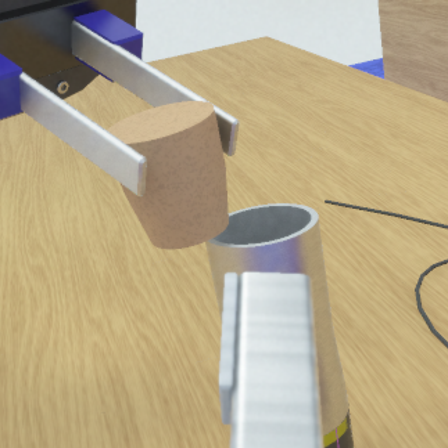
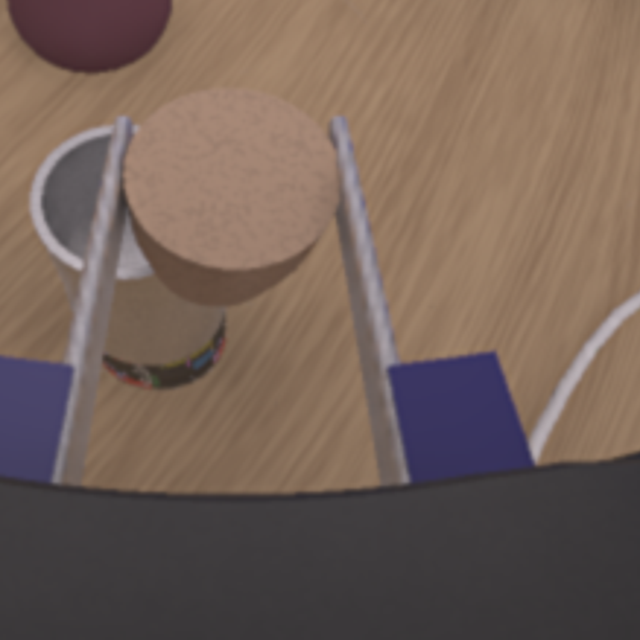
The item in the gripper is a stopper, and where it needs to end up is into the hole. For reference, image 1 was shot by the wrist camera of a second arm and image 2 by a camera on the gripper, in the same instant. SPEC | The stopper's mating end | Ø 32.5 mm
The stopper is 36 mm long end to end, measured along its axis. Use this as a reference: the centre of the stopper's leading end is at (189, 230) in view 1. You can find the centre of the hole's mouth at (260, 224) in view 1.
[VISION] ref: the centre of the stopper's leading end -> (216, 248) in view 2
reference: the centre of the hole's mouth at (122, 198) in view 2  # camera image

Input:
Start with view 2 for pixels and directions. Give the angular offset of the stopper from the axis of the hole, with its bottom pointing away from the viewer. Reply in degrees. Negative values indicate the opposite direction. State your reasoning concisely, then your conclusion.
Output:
If it were straight, the stopper would be seen about 21° from end-on
It's seen about 21° from end-on
Its top leans 21 - 21 = 0°
Final answer: 0

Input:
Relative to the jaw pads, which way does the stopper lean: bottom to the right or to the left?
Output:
Left

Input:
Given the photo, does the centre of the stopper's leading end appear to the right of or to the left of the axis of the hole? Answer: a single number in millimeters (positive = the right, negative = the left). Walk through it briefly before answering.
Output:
Bottom at (216, 248), hole at (122, 198)
Gap along the axis ≈ 3.5 mm
Pushed straight in, it lands at (216, 254)
Its miss has a component of 84.9 px to the right
Scale that way ≈ 5.06 px/mm
Offset = 84.9 / 5.06 = 16.8 mm
Final answer: 16.8

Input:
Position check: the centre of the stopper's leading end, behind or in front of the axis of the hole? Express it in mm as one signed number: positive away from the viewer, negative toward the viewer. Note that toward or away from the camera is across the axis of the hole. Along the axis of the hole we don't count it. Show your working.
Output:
View 2: bottom at (216, 248), hole at (122, 198)
View 1: bottom at (189, 230), hole at (260, 224)
Let g be the gap along the axis, d the offset away from view 2's camera, and s the offset to the right in view 2
s ≈ 16.8 mm
In view 2 it looks -14.3 mm out along the axis: 0.43 g + 0.9 d - 0.1 s = -14.3
In view 1 it looks 1.9 mm out along the axis: 0.94 g - 0.21 d - 0.27 s = 1.9
Solving: g = 3.4 mm, d = -15.6 mm
Final answer: -15.6

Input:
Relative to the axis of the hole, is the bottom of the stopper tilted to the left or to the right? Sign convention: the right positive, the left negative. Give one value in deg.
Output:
-5

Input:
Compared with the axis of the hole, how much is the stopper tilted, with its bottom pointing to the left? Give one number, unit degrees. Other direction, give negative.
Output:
5
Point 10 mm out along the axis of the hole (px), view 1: (255, 195)
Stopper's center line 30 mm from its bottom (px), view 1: (164, 141)
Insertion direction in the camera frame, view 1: [0.17, 0.88, 0.45]
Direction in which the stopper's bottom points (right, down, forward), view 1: [0.23, 0.84, 0.50]
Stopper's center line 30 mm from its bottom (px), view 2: (230, 189)
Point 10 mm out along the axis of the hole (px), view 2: (117, 178)
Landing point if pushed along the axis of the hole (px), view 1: (191, 240)
